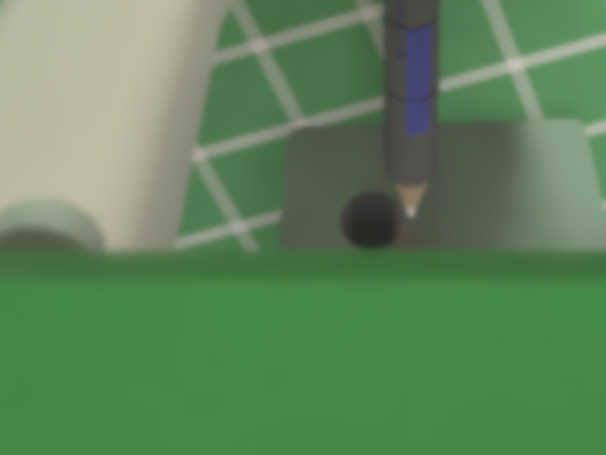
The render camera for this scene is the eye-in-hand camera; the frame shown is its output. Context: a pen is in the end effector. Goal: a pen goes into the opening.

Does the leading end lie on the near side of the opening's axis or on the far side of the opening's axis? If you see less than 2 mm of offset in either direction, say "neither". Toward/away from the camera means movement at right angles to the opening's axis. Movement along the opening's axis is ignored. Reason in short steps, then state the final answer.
Leading end at (410, 214), opening at (371, 219)
Gap along the axis ≈ 0.2 mm
Pushed straight in, it lands at (410, 214)
Its miss has a component of 4.6 px to the far side
Scale that way ≈ 5.26 px/mm
Offset = 4.6 / 5.26 = 0.9 mm
Answer: neither
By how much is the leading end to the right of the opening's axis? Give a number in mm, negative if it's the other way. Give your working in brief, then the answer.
Leading end at (410, 214), opening at (371, 219)
Gap along the axis ≈ 0.2 mm
Pushed straight in, it lands at (410, 214)
Its miss has a component of 38.9 px right
Scale that way ≈ 5.75 px/mm
Offset = 38.9 / 5.75 = 6.8 mm
Answer: 6.8
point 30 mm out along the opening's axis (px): (369, 90)
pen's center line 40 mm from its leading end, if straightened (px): (411, 38)
